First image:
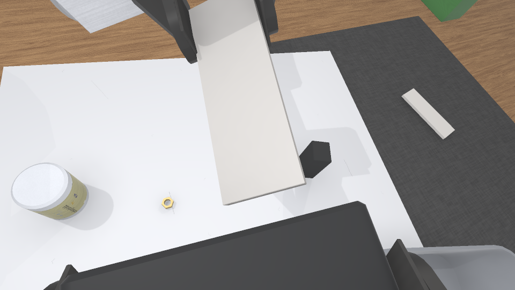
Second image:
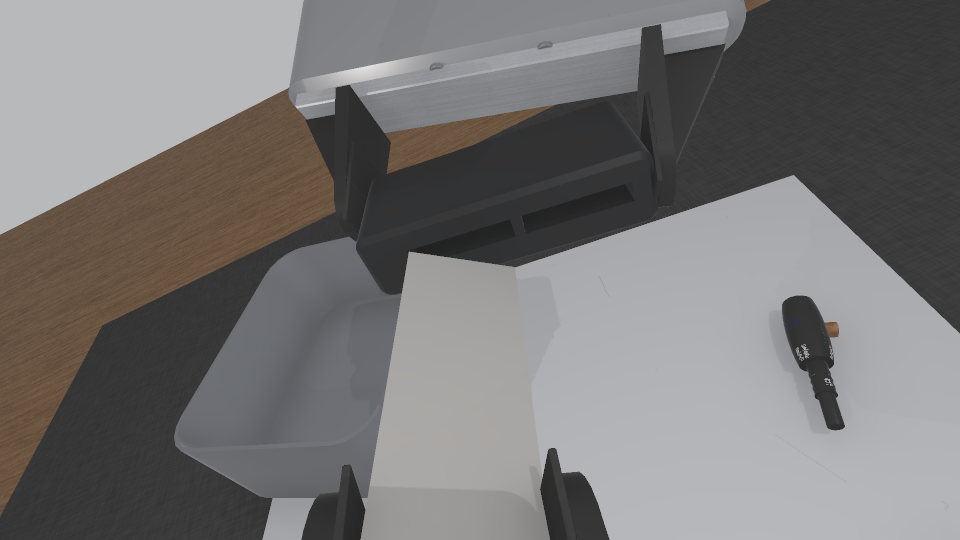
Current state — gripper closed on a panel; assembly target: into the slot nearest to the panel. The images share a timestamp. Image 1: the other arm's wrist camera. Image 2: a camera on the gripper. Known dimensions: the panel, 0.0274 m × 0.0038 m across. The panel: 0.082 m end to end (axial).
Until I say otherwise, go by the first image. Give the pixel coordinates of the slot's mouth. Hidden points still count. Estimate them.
(271, 224)

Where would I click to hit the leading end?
(263, 195)

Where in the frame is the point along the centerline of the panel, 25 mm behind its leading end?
(247, 123)

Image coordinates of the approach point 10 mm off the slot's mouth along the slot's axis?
(262, 192)

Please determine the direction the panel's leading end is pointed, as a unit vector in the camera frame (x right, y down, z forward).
[0.22, 0.93, -0.30]

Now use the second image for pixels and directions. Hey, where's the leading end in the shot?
(461, 264)

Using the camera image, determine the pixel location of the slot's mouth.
(460, 243)

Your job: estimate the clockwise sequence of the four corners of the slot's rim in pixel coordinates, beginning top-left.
(406, 251), (510, 219), (516, 236), (414, 266)

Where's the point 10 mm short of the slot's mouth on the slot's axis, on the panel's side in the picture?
(462, 266)

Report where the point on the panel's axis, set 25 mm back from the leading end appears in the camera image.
(460, 333)

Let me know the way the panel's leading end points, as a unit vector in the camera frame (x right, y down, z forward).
[-0.02, -0.60, 0.80]

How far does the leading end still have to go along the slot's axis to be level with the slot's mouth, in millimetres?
9.1 mm

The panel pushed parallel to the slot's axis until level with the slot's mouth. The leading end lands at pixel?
(460, 244)

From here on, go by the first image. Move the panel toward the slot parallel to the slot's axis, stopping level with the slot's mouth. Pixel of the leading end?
(271, 224)

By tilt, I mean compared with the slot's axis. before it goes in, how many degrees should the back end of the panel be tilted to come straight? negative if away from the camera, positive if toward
-2°

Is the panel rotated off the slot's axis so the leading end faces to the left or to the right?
left

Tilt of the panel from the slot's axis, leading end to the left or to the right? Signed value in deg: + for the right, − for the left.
-2

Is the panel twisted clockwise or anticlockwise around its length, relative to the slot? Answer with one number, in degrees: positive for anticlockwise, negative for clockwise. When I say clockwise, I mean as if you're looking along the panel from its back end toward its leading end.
-29

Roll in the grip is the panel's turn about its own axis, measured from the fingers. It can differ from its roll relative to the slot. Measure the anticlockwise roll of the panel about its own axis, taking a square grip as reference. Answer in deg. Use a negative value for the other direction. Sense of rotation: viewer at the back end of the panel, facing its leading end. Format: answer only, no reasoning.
-11
